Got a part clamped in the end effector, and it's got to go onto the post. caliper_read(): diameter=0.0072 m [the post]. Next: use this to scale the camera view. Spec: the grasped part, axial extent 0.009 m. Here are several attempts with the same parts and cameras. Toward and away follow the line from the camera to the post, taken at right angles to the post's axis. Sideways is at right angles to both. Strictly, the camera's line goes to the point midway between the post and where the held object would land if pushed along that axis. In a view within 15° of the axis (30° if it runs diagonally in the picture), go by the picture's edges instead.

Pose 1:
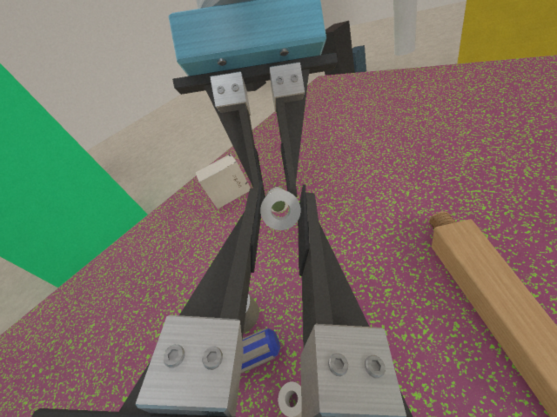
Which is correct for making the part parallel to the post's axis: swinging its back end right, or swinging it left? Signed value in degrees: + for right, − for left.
0
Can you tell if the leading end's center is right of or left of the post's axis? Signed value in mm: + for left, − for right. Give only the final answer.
-1.0
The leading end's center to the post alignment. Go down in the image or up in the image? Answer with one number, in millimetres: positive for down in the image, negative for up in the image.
-1.0

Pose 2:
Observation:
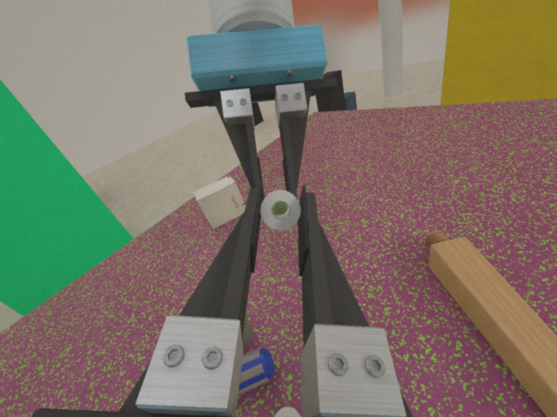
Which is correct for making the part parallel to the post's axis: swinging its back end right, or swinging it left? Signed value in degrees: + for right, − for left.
2
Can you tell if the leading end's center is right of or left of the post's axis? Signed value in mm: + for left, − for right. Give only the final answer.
0.7
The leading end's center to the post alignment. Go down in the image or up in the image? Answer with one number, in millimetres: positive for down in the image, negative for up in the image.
-1.0

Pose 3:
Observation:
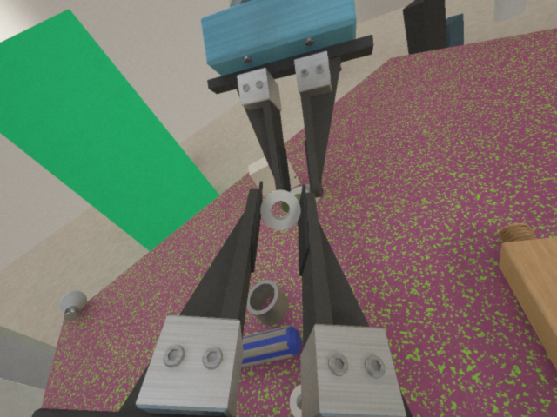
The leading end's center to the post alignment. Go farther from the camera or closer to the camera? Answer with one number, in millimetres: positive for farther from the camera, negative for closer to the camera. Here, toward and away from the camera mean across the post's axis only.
-2.4

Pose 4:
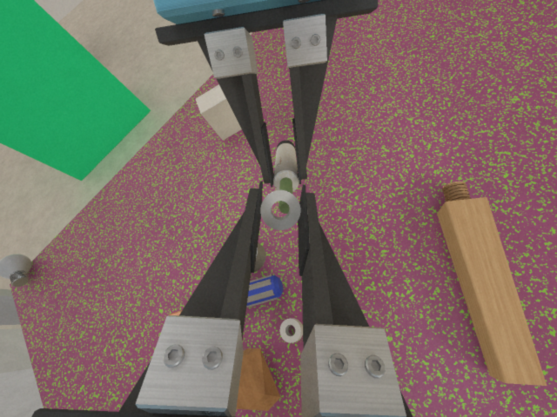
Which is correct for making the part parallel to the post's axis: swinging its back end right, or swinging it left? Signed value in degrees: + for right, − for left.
-2
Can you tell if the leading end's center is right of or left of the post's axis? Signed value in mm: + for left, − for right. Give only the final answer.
2.7
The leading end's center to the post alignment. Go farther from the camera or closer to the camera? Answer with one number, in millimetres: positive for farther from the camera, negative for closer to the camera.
2.1

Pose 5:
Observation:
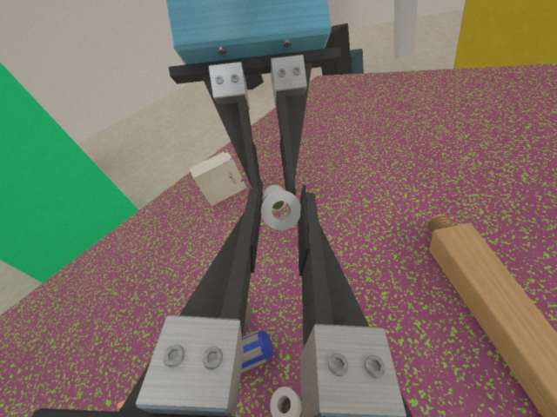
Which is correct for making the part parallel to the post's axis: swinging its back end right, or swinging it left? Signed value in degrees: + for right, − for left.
-2
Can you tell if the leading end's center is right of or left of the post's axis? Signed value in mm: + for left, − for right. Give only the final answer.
-1.3
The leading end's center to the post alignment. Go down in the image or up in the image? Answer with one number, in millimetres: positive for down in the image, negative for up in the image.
-2.8

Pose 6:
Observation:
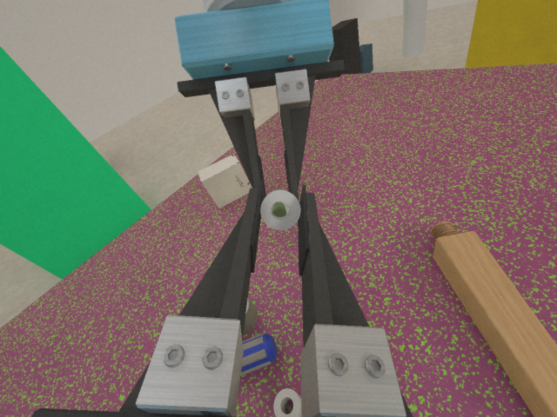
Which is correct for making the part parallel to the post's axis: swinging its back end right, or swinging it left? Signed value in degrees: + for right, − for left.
-1
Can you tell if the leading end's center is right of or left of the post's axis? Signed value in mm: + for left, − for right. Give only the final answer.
-0.3
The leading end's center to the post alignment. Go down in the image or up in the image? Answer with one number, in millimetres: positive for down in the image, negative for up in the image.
3.7
